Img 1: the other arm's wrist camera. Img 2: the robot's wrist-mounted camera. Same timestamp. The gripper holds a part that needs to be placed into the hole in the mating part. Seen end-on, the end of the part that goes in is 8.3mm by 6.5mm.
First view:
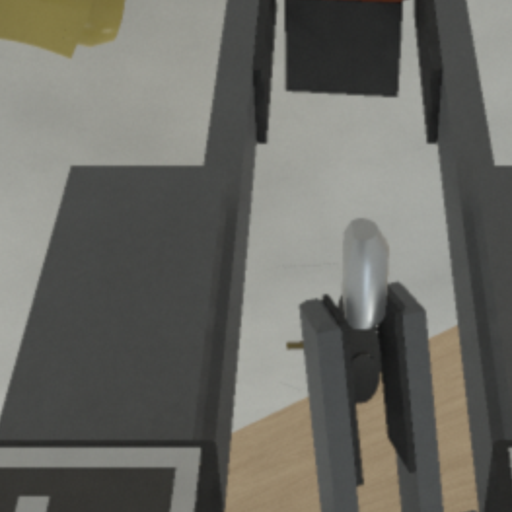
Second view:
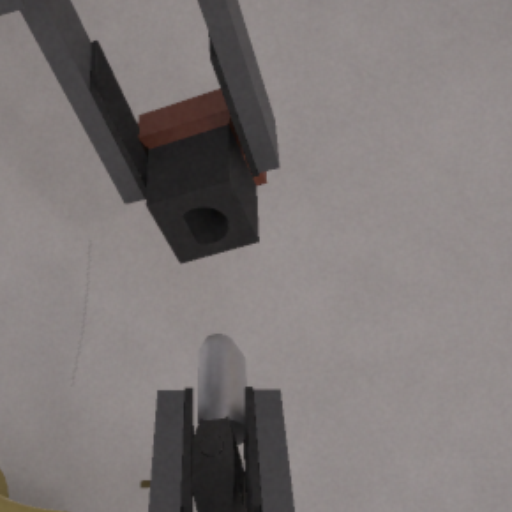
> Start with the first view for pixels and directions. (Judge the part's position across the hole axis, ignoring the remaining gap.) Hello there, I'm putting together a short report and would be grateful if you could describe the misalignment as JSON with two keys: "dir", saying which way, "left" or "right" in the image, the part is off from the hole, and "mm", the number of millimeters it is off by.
{"dir": "right", "mm": 2.8}
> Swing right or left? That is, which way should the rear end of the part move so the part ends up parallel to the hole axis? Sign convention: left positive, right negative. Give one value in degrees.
0
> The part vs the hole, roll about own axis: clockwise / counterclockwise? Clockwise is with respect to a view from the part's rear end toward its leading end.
Clockwise
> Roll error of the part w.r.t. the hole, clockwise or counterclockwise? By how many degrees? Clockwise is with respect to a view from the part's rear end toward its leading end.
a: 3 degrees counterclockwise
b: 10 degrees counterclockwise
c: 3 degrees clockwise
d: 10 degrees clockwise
d
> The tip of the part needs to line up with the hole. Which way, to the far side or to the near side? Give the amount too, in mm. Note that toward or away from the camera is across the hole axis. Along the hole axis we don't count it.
1.5 mm to the far side
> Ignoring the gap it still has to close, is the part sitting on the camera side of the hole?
Yes
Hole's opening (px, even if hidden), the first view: (345, 66)
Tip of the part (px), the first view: (362, 229)
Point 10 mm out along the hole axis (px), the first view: (344, 126)
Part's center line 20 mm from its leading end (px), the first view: (358, 326)
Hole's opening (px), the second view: (203, 226)
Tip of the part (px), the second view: (218, 343)
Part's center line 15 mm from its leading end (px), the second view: (219, 427)
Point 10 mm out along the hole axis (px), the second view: (203, 270)
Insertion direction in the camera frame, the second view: [-0.01, -0.83, 0.56]
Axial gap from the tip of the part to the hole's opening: 27.3 mm
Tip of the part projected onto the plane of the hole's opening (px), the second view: (216, 215)
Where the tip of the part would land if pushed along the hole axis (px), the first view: (366, 72)
